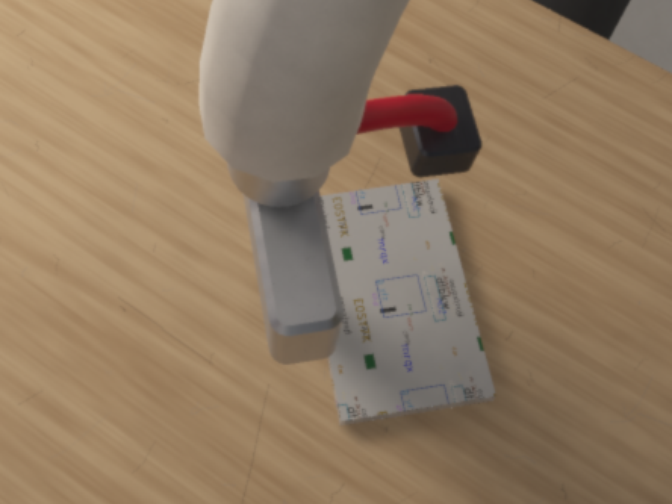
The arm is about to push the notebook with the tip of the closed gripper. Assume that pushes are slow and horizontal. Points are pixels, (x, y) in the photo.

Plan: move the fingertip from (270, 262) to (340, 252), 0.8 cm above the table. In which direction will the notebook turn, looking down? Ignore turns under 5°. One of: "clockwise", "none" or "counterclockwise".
clockwise
